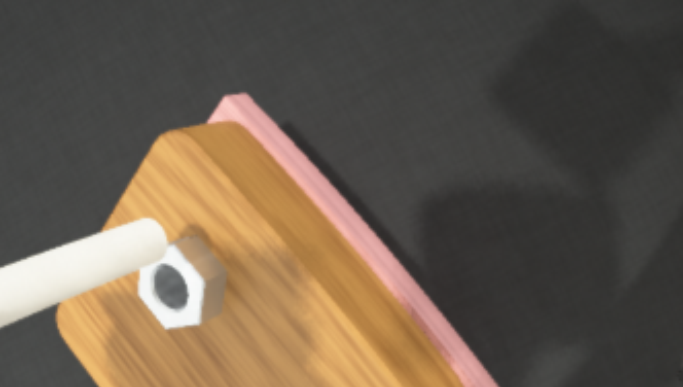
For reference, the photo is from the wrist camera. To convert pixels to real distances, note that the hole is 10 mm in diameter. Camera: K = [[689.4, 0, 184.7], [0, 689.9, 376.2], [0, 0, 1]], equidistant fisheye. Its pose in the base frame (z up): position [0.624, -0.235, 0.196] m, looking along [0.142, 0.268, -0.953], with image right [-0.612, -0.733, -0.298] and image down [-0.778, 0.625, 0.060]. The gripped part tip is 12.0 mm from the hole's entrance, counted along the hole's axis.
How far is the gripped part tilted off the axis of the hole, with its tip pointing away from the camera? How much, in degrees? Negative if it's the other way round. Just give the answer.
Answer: 0

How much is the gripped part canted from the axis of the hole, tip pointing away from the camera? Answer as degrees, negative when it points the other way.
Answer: 0

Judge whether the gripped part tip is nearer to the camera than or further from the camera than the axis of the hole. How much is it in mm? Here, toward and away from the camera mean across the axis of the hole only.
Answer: 13.0 mm nearer

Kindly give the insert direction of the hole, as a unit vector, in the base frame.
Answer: [0.00, -0.54, -0.84]

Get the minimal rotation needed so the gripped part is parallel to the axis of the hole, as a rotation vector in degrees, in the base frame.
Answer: [0, 0, 0]

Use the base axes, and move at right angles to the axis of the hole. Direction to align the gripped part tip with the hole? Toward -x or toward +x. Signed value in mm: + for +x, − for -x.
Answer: -4.5

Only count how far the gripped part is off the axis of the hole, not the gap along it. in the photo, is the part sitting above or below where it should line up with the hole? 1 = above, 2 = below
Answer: 1

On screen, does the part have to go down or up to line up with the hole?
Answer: Down
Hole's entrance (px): (168, 288)
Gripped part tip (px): (150, 240)
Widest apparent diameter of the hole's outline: 46 px
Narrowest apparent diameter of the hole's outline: 32 px
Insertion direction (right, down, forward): [0.64, -0.39, 0.66]
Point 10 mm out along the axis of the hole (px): (136, 303)
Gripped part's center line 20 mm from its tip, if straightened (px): (71, 270)
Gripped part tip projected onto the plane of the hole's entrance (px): (190, 225)
